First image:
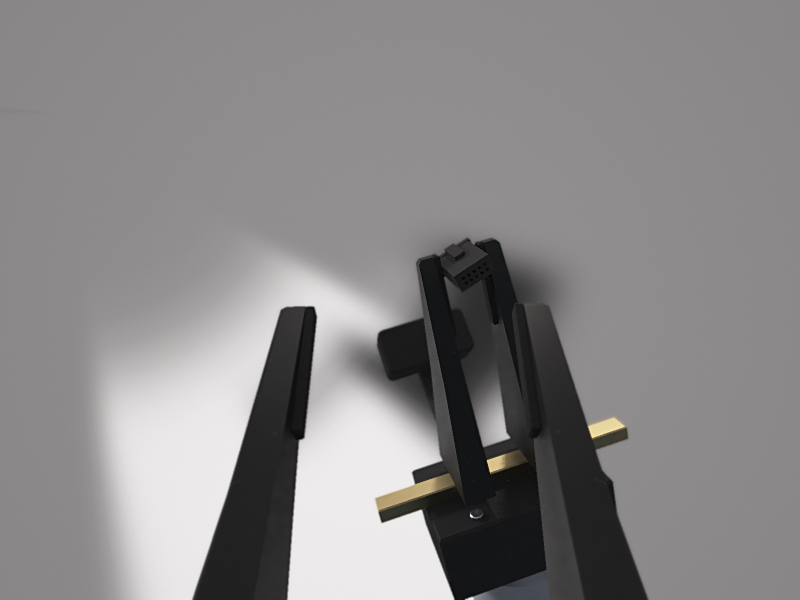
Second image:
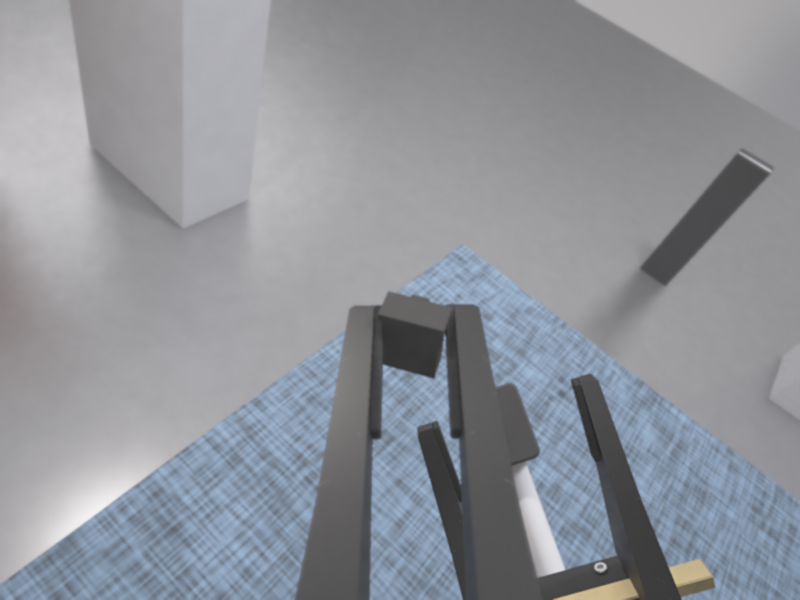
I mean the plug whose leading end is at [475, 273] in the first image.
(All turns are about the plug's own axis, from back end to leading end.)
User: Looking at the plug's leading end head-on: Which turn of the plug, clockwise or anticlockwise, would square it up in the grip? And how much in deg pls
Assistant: clockwise, 17°
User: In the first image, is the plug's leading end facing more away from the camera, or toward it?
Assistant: toward
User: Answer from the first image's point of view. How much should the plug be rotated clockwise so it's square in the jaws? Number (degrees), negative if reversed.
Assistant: 17
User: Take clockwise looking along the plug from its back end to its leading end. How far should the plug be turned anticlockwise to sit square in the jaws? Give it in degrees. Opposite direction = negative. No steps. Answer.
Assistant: 17
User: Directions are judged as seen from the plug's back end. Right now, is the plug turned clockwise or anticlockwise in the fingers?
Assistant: clockwise
